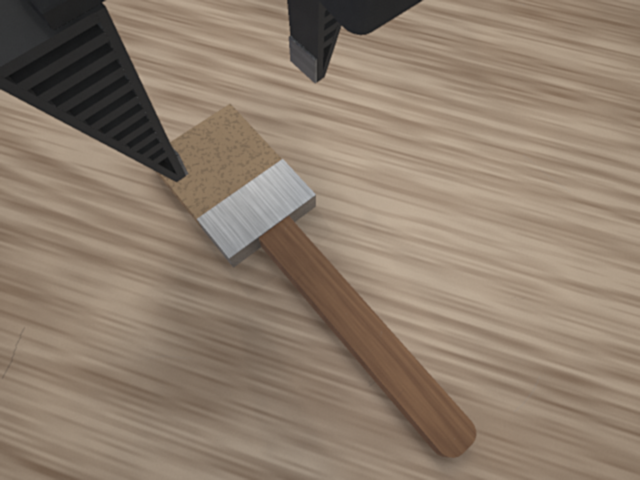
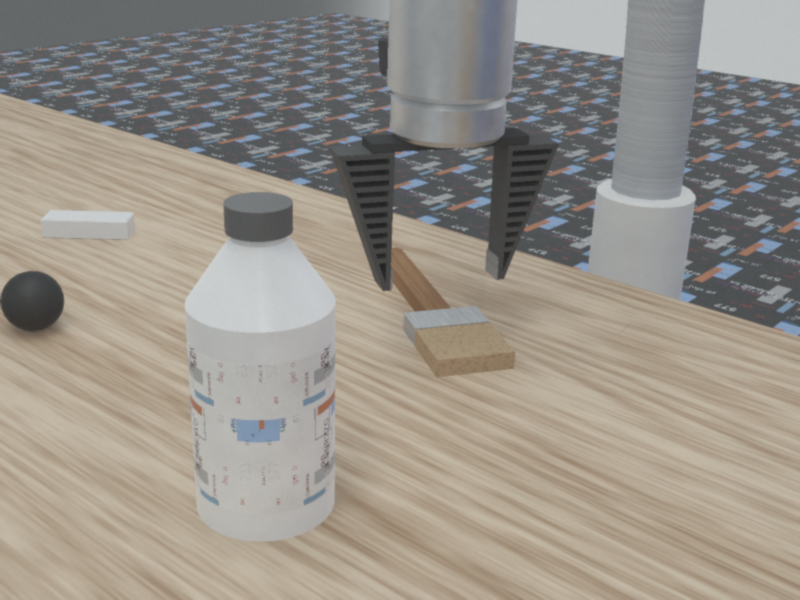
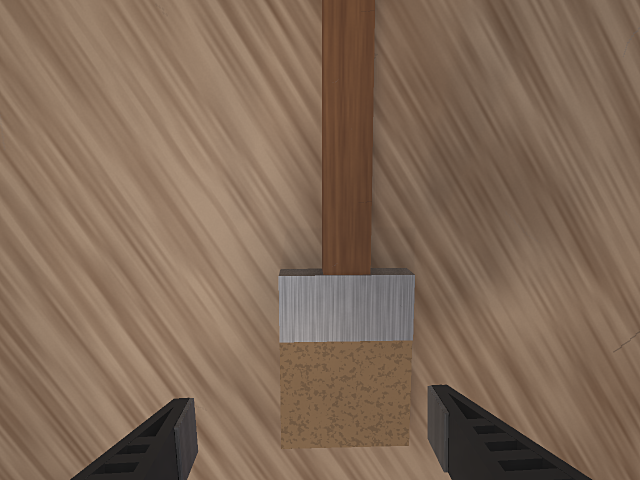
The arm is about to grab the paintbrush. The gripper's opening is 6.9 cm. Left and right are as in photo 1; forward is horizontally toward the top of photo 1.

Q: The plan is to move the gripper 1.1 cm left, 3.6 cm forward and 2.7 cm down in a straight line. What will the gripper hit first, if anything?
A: Nothing
